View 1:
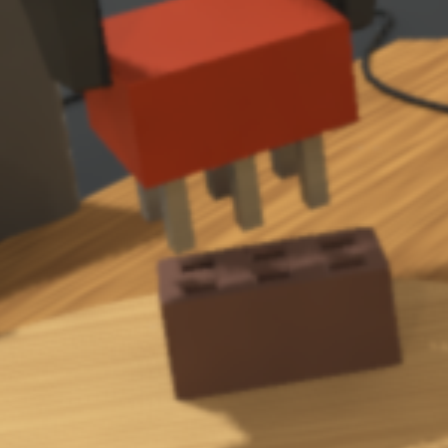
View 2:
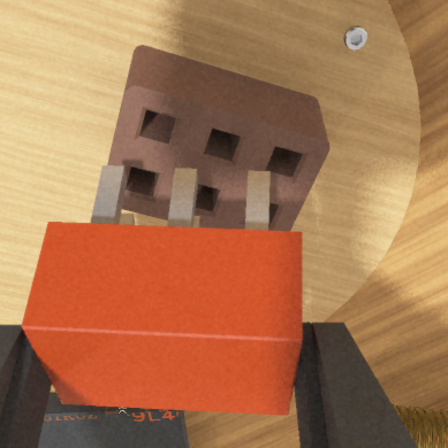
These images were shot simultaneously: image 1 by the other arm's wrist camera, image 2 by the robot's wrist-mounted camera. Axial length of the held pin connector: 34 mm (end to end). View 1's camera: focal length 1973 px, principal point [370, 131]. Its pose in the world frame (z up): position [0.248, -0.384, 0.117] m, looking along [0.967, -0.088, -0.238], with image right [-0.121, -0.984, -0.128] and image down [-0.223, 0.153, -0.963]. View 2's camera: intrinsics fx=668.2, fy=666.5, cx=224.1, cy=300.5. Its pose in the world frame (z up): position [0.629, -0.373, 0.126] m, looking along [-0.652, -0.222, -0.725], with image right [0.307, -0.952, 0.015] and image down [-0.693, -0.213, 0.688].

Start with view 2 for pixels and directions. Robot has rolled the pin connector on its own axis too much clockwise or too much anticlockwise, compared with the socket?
anticlockwise
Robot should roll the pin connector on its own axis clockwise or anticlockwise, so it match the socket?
clockwise
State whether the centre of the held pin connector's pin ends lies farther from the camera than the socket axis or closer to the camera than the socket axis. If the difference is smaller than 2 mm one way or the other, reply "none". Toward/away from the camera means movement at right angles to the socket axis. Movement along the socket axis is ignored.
none
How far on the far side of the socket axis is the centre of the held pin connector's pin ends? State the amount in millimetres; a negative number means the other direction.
-1.2
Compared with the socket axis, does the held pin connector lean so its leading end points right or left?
right
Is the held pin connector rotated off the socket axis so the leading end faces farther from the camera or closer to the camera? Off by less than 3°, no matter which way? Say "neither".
closer
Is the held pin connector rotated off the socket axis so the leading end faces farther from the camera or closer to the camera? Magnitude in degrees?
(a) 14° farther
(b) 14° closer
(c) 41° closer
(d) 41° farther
b
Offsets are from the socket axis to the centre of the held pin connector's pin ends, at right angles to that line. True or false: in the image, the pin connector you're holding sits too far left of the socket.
True
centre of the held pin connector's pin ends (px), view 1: [235, 209]
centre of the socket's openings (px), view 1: [270, 263]
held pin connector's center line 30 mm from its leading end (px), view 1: [212, 46]
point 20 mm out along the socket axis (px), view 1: [253, 148]
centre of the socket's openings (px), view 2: [212, 174]
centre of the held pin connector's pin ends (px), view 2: [188, 199]
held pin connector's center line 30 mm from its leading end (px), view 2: [170, 352]
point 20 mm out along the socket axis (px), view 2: [212, 240]
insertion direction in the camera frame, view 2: [-0.01, -0.69, 0.73]
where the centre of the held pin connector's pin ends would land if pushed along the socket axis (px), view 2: [189, 167]
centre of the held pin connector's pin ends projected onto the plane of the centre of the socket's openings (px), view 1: [244, 267]
